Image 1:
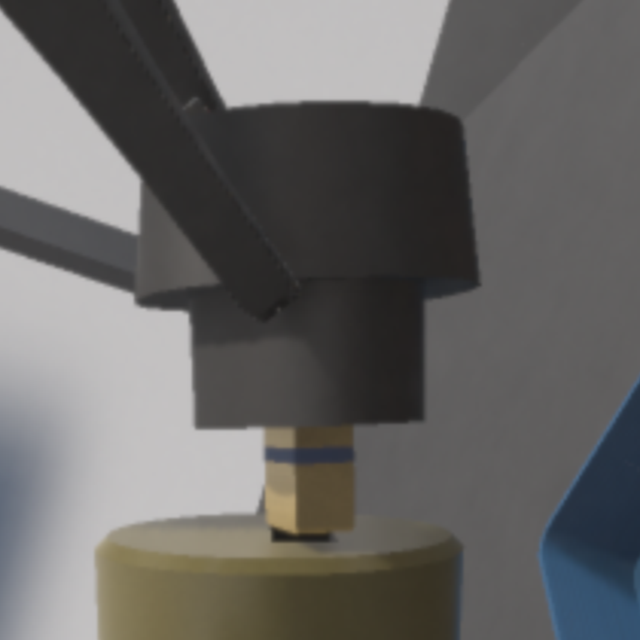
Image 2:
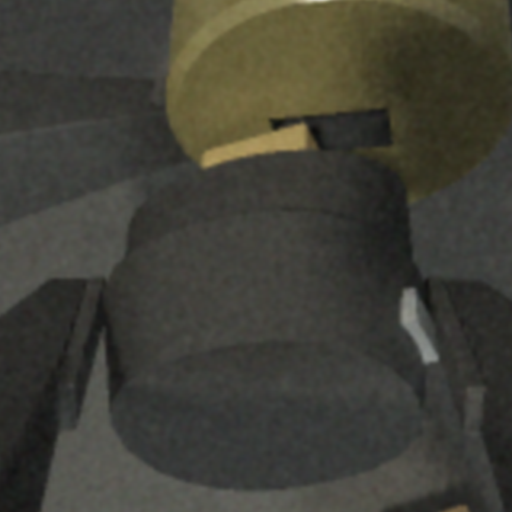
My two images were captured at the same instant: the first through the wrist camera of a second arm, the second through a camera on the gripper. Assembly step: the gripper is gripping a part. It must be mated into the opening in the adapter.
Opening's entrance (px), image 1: [302, 533]
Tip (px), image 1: [308, 527]
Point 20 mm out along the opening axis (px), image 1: [303, 365]
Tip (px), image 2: [263, 151]
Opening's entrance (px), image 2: [331, 132]
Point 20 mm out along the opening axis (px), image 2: [331, 256]
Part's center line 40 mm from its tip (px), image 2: [265, 412]
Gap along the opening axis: 1.9 mm
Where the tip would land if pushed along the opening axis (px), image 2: [263, 140]
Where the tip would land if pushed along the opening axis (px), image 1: [308, 544]
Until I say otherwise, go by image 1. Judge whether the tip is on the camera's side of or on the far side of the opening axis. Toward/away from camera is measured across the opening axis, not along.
Camera's side
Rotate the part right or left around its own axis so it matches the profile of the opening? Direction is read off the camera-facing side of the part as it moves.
Left
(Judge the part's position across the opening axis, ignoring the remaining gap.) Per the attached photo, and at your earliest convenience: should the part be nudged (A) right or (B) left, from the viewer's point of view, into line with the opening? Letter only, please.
B
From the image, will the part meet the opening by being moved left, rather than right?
Yes
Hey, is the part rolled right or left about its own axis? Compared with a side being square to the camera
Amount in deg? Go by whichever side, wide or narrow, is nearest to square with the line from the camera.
Right, 15°
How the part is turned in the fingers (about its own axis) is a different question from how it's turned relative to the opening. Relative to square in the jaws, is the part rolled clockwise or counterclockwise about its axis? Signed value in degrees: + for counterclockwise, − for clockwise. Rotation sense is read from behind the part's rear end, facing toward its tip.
23
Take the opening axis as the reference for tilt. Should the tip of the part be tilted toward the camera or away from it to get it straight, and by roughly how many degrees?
Away from the camera, 2°
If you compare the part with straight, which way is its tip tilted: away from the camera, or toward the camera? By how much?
Toward the camera, 2 degrees
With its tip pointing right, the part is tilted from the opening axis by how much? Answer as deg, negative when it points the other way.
2
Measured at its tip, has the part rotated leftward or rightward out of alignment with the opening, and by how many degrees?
Rightward, 2°
